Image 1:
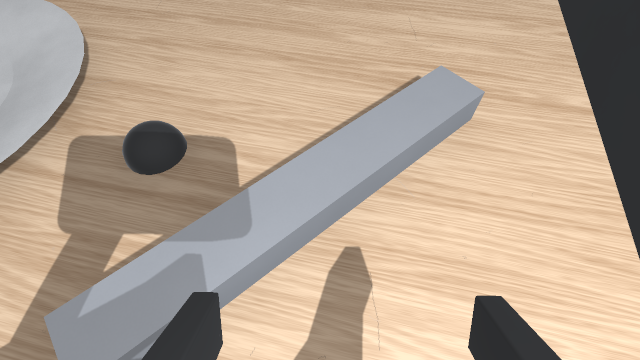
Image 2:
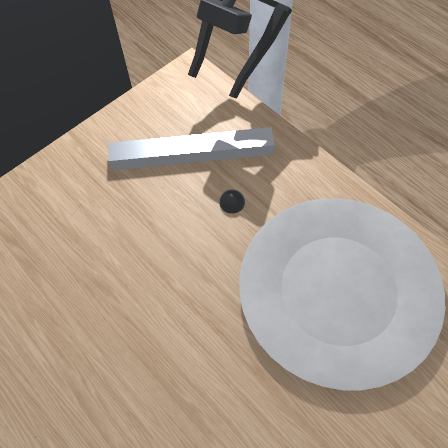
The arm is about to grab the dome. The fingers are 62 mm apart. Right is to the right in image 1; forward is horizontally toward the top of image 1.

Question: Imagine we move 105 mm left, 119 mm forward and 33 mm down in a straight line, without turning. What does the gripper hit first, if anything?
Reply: Nothing
